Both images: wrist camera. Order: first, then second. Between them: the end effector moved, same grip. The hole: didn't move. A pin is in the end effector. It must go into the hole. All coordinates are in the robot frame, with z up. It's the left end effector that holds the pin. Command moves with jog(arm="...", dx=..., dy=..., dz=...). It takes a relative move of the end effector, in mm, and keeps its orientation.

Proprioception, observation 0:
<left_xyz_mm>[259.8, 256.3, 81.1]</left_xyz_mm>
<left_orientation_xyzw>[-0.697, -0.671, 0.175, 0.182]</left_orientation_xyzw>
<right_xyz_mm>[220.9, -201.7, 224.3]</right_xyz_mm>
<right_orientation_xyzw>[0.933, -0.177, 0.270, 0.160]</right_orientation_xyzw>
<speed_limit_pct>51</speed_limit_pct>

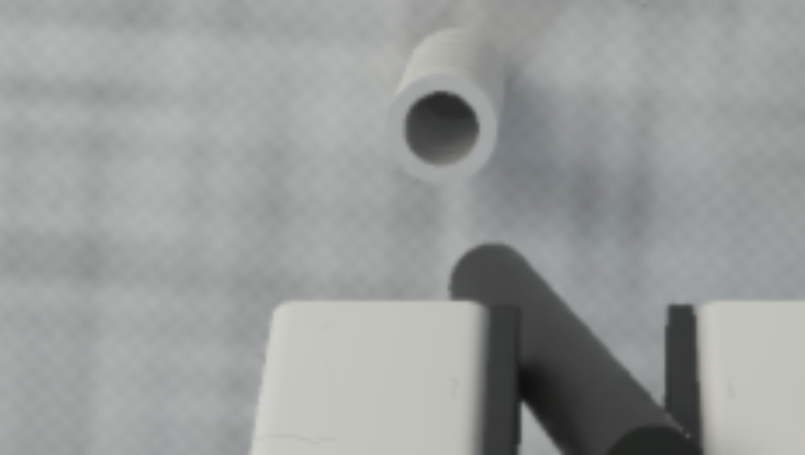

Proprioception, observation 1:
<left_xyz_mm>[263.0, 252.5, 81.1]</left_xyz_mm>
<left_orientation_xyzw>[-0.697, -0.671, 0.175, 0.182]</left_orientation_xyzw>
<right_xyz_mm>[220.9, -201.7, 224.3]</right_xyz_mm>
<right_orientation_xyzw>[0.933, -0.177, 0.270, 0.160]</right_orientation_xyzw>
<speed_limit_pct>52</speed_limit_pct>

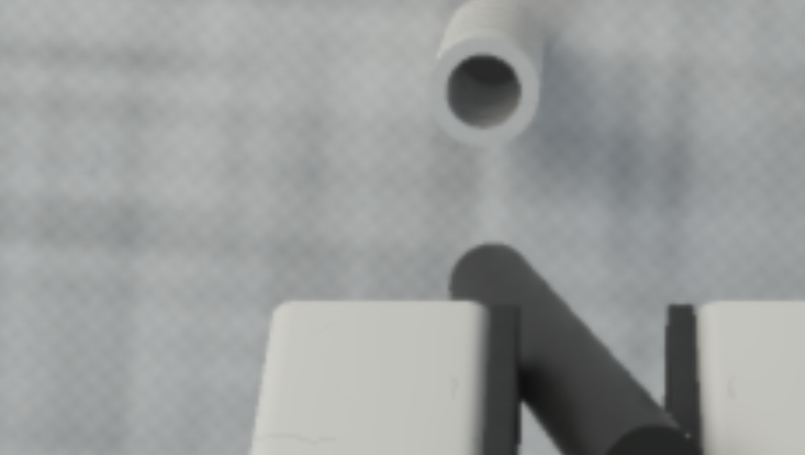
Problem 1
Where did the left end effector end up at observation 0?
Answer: [259.8, 256.3, 81.1]
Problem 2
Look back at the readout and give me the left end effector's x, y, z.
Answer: [263.0, 252.5, 81.1]
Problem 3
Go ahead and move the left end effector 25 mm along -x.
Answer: jog(arm="left", dx=-25.0, dy=0.0, dz=0.0)
